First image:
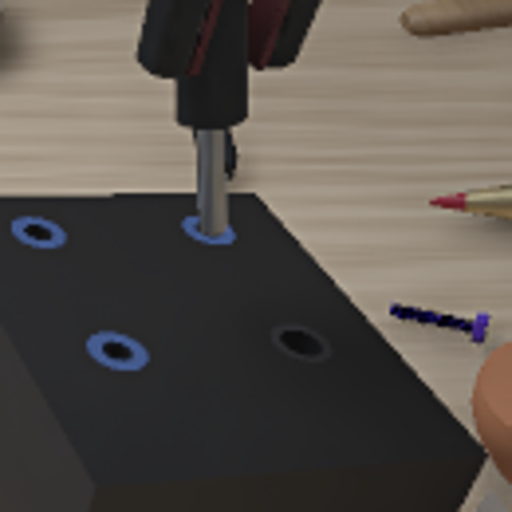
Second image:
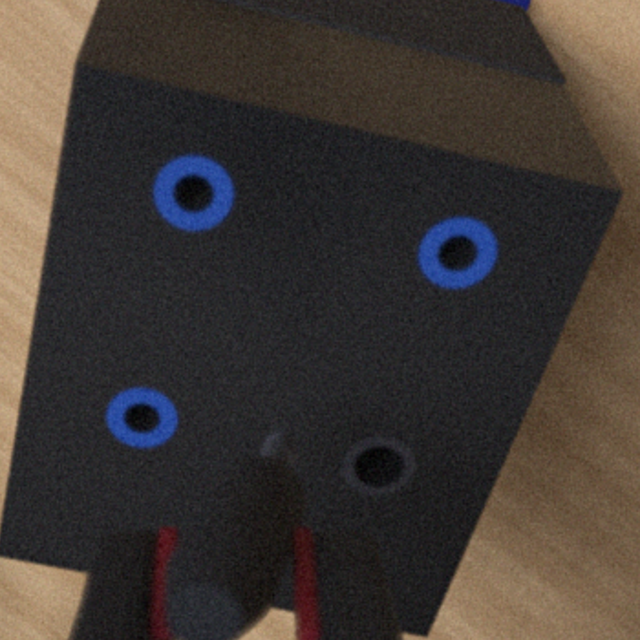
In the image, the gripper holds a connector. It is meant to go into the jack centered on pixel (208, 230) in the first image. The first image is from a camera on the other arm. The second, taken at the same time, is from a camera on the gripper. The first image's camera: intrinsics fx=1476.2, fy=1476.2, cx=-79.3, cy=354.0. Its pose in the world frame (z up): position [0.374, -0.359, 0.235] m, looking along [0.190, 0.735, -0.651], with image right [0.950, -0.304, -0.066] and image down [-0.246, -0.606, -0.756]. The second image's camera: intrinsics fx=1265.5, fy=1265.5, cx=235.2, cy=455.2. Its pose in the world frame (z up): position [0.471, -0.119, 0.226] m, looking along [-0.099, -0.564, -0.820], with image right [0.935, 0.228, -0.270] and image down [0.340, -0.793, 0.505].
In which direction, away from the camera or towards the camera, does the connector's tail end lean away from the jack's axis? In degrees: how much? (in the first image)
away, 3°

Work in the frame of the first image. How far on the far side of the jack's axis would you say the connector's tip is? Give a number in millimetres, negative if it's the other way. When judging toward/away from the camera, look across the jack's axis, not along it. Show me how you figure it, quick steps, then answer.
The first image: tip at [211, 233], jack at [208, 230]
The second image: tip at [283, 444], jack at [457, 253]
Let g be the gap along the axis, d the offset away from the first image's camera, and s the offset to the right in the first image
s ≈ 0.6 mm
In the first image it looks -0.3 mm out along the axis: 0.88 g + 0.47 d = -0.3
In the second image it looks -24.9 mm across the axis (right is positive): 0.94 d + 0.35 s = -24.9
Solving: g = 13.9 mm, d = -26.7 mm
Answer: -26.7

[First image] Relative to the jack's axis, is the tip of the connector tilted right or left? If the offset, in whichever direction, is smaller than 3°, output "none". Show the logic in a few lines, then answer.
Tip at [211, 233]
20 mm back along its center line: [210, 104]
If it were straight, that would be at [254, 113]
The difference has a component of 44.1 px left
At about 7.16 px/mm, that's 44.1 / 7.16 = 6.2 mm
Its tail end leans asin(6.2 / 20) = 18° that way, so its tip points right
Answer: right
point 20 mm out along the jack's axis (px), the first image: [245, 125]
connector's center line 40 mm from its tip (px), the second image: [215, 592]
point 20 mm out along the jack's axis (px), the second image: [481, 339]
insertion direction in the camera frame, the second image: [0.02, -0.58, 0.82]
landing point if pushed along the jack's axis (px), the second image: [282, 381]
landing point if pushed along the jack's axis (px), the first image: [185, 309]
